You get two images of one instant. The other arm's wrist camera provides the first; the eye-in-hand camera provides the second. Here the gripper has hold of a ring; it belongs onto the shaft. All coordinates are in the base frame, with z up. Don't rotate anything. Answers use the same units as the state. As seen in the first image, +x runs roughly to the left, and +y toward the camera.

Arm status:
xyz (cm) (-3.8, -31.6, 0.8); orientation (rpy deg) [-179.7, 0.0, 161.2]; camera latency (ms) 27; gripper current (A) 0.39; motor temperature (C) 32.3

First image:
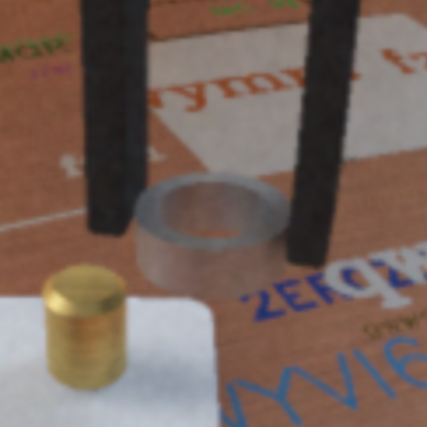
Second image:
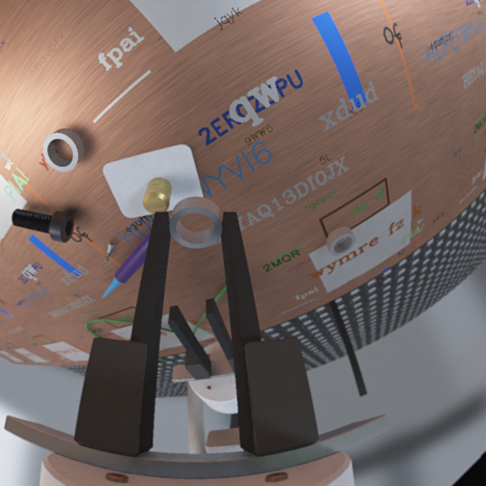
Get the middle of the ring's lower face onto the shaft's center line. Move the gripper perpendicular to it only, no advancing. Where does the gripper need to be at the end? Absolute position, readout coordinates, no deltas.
(-1.4, -32.5, 0.8)

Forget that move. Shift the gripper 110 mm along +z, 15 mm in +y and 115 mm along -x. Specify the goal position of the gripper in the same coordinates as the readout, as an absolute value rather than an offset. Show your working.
Now at (-3.8, -31.6, 0.8)
Move by (-11.5, 1.5, 11.0)
x: -3.8 - 11.5 = -15.3
y: -31.6 + 1.5 = -30.1
z: 0.8 + 11.0 = 11.8
Answer: (-15.3, -30.1, 11.8)
